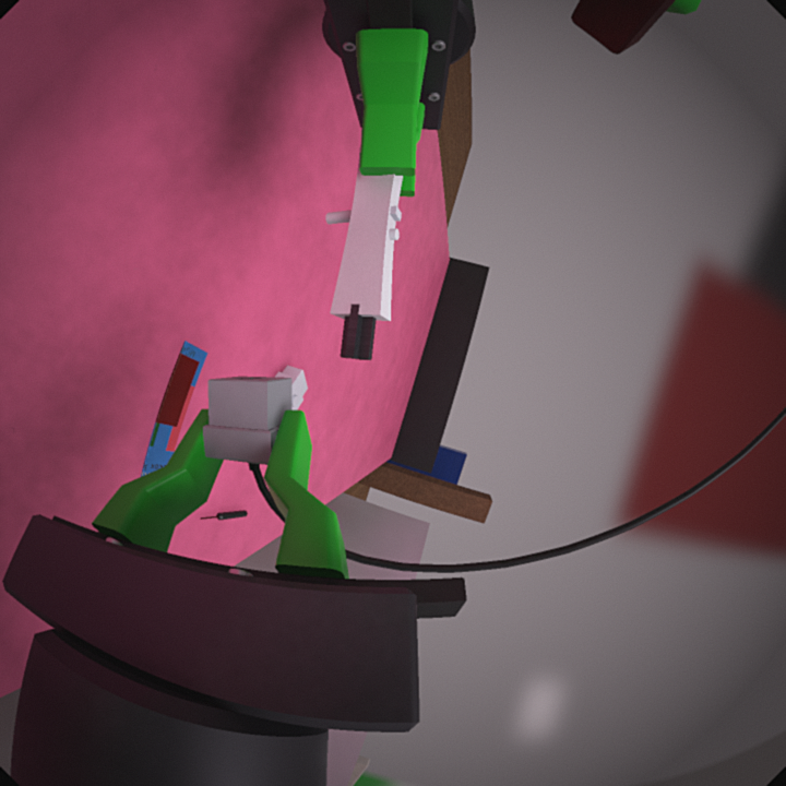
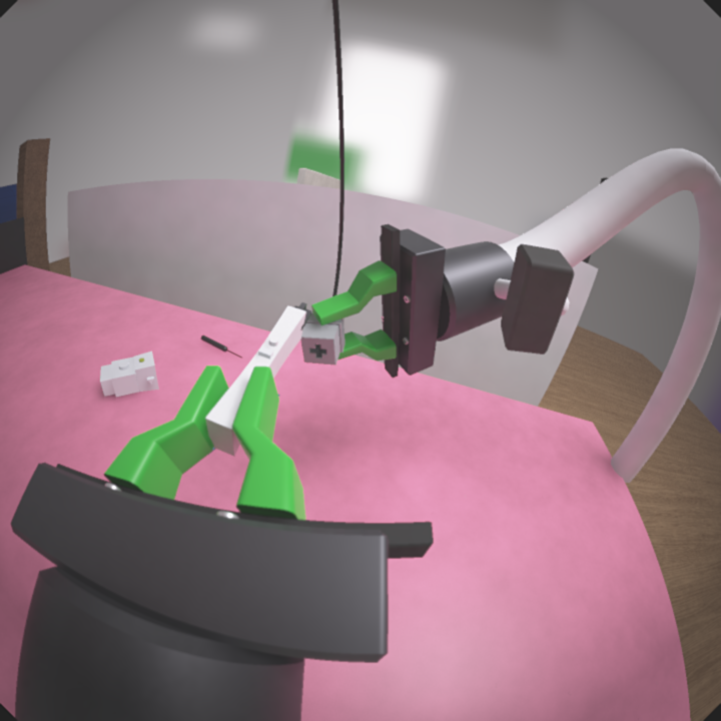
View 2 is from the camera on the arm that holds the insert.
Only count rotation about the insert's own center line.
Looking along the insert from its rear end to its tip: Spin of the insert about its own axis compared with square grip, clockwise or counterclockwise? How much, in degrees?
15.8 deg clockwise
